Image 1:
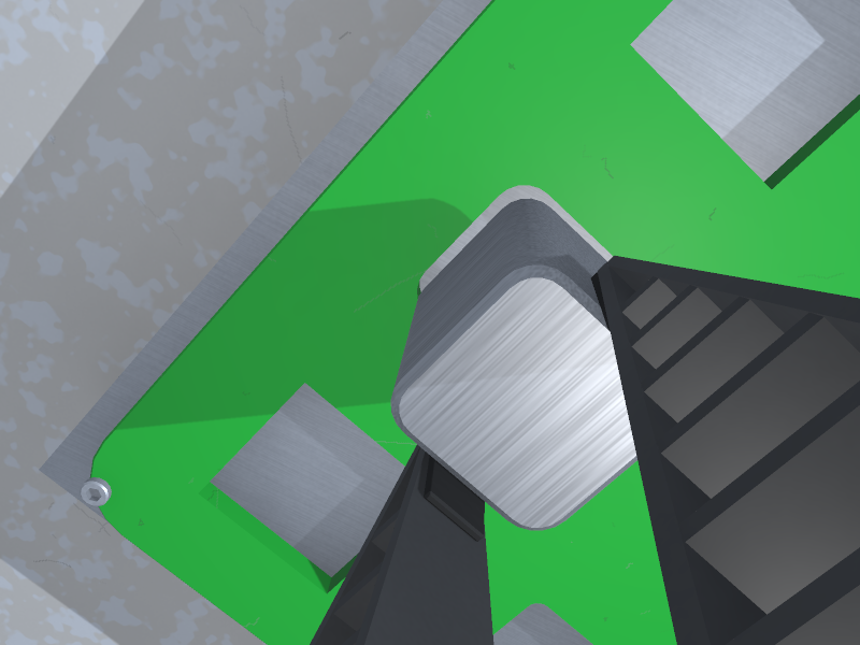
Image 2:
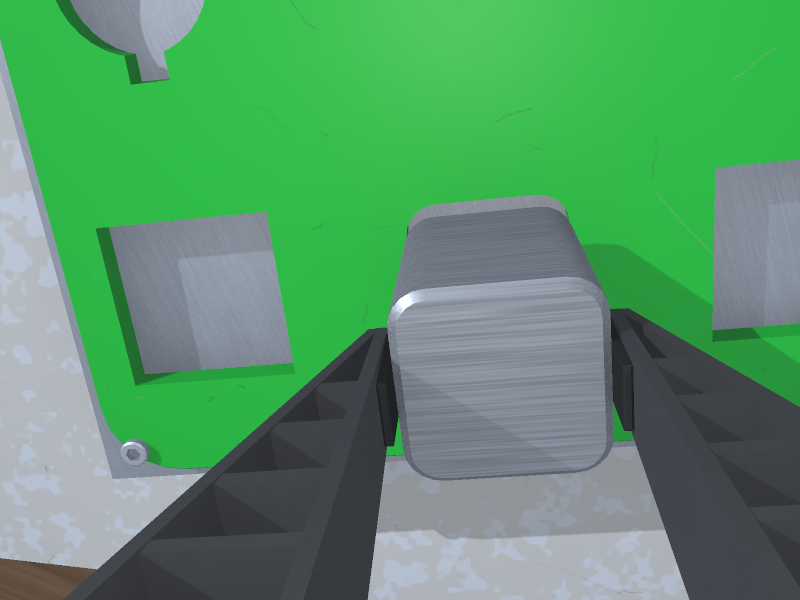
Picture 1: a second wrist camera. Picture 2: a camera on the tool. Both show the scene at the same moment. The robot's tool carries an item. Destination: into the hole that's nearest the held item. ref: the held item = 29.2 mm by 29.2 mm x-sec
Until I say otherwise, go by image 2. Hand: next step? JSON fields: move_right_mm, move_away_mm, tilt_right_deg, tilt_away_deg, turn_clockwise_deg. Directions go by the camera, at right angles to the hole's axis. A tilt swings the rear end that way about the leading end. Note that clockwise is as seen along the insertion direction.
{"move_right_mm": 0.1, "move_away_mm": 0.2, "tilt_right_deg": 0, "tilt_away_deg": 0, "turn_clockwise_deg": 0}
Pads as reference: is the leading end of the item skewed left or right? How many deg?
0°
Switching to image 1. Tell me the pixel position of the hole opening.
(524, 291)
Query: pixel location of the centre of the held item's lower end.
(526, 305)
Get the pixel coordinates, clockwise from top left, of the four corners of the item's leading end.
(525, 193), (642, 303), (527, 408), (413, 307)
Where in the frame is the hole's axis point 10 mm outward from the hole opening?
(526, 311)
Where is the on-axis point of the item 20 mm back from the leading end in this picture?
(530, 351)
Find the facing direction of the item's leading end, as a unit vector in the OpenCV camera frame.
[0.07, -0.35, 0.93]
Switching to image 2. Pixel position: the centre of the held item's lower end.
(492, 289)
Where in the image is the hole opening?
(491, 277)
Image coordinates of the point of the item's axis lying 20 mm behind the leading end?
(496, 332)
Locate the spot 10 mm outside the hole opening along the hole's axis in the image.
(493, 295)
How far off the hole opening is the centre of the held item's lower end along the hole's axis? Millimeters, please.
7.1 mm
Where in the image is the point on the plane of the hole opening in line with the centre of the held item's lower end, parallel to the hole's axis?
(490, 276)
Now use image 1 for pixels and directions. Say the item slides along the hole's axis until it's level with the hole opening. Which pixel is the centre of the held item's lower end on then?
(525, 292)
